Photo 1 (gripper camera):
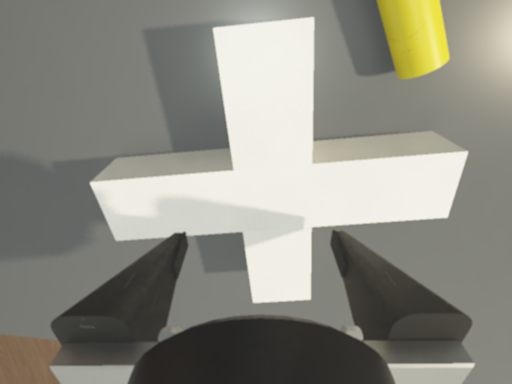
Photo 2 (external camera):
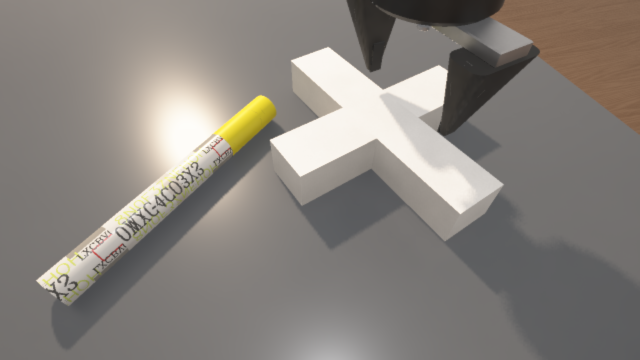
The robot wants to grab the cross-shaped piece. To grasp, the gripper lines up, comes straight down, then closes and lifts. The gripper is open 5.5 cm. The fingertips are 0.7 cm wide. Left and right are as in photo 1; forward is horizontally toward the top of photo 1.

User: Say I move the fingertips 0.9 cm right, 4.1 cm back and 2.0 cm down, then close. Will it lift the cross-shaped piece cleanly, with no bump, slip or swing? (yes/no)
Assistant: yes
